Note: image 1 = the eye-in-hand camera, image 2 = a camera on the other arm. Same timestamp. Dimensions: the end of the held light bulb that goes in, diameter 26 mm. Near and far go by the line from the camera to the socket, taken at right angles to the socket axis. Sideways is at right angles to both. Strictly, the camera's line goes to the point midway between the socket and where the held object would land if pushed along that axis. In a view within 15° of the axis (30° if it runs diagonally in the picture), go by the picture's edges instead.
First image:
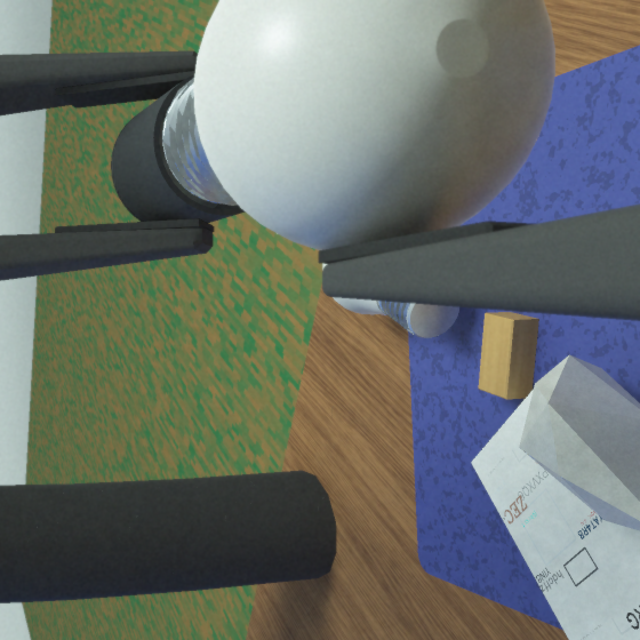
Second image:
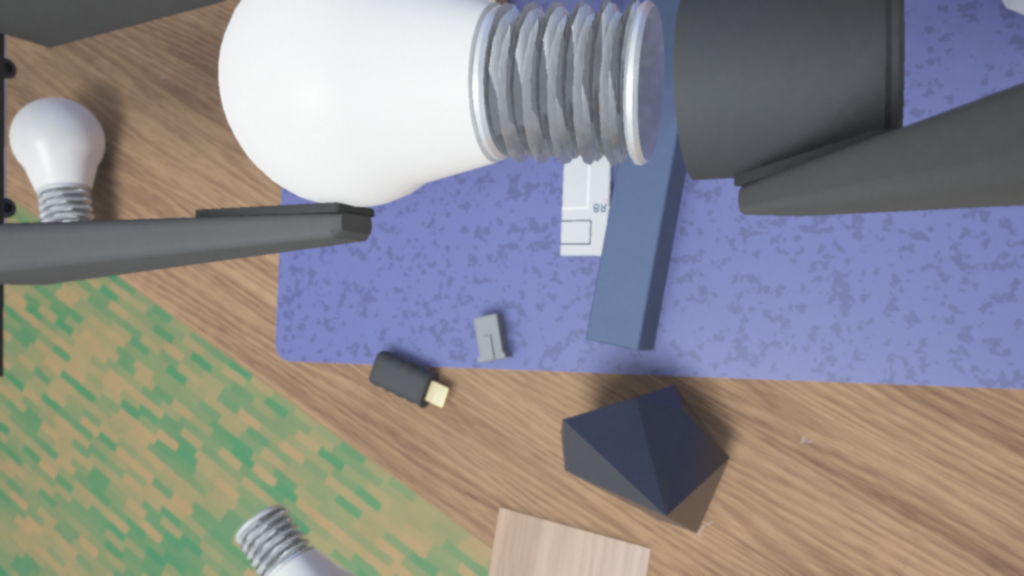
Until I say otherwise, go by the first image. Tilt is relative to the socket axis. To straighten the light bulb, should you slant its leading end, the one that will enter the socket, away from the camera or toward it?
toward
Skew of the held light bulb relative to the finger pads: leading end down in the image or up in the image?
Up
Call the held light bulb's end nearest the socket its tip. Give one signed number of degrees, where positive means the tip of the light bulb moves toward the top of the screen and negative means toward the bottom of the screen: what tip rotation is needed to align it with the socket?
-2
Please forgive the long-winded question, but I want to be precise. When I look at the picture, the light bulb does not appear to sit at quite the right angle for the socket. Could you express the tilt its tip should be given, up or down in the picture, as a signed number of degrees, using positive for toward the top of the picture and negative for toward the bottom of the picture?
-2°
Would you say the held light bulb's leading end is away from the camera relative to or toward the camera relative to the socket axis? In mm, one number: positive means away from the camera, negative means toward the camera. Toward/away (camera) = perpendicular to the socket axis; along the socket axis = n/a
-2.1
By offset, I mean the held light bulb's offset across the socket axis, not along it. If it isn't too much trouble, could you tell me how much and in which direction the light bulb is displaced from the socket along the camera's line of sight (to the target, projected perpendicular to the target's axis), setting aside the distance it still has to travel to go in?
2.1 mm toward the camera
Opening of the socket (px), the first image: (222, 142)
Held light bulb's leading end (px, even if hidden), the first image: (225, 138)
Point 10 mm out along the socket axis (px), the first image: (244, 131)
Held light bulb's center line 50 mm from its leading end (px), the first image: (348, 91)
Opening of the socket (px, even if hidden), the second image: (692, 88)
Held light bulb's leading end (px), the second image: (651, 85)
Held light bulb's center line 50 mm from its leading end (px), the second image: (370, 84)
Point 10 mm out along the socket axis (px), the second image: (630, 94)
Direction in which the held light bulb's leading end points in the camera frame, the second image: [0.94, 0.09, -0.32]
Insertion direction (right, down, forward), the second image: [0.92, 0.00, -0.39]
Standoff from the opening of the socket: 6.0 mm
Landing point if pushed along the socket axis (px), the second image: (689, 81)
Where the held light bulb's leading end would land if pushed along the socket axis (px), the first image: (212, 144)
